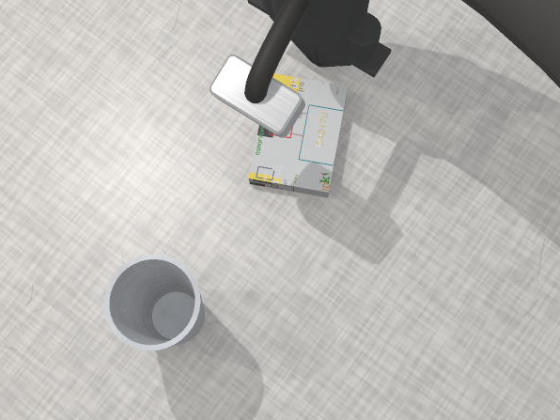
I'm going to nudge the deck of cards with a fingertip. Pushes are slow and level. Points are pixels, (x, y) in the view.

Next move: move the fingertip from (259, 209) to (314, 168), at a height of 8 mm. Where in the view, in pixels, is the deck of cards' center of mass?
(298, 135)

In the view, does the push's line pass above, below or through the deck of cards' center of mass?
Below it

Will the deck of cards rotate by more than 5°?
Yes.
